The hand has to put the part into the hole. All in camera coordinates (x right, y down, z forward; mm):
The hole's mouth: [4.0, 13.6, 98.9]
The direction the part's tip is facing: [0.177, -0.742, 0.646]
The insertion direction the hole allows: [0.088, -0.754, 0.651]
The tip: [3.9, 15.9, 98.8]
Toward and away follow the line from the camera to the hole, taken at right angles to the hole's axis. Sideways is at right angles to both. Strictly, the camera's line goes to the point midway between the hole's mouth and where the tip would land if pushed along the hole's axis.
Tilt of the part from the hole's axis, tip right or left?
right
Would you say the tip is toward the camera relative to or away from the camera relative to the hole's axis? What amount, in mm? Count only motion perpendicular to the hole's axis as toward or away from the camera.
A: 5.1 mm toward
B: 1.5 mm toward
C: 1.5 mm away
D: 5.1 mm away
C
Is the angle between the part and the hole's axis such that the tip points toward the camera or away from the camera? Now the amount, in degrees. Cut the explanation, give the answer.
0°
